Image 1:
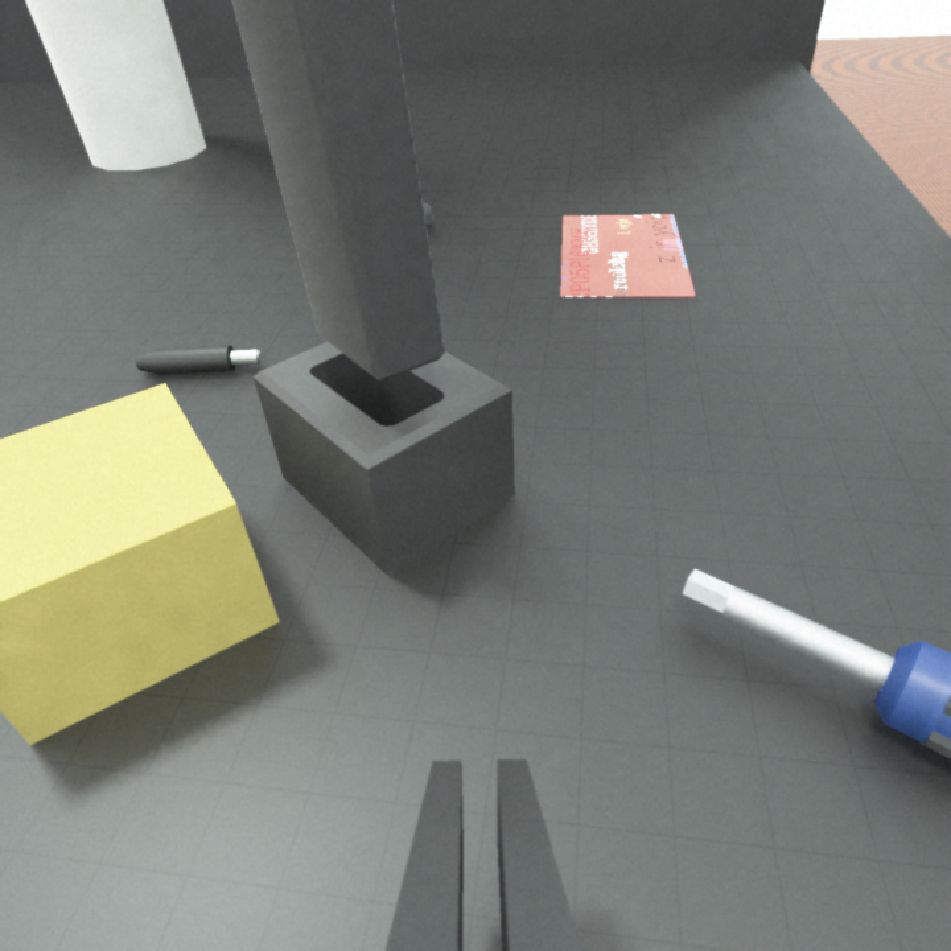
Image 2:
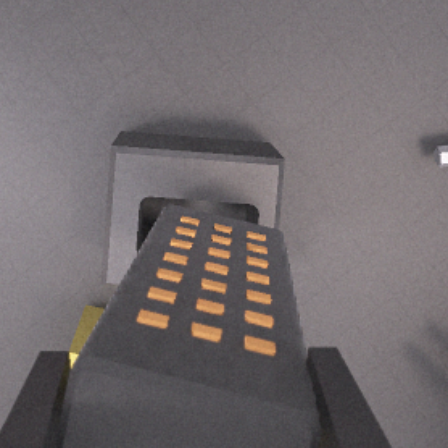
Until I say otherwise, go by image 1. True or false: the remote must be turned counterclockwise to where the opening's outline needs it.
True
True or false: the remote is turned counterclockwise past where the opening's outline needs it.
False
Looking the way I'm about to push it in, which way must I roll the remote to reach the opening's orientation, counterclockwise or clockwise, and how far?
Counterclockwise, 8°.
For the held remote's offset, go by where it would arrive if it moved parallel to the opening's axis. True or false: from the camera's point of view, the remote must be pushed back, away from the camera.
True
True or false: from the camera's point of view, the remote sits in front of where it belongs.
True
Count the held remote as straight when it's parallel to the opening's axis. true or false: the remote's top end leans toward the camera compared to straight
false
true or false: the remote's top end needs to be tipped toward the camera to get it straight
true
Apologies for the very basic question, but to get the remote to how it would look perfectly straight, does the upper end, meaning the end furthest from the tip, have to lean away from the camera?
No
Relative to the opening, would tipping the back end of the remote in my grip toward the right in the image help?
Yes
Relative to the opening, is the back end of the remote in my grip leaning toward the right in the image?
No
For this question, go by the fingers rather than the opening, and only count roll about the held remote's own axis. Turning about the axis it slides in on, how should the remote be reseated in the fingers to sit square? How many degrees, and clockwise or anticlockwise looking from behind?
13 degrees anticlockwise
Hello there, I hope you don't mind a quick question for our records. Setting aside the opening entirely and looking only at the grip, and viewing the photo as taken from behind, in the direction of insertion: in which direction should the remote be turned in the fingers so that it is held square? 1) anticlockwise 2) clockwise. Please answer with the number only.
1
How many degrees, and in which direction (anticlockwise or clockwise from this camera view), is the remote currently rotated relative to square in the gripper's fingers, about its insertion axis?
13°, clockwise
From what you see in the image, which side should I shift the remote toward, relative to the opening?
The left
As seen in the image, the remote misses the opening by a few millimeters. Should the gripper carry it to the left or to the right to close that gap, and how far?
To the left, 3 mm
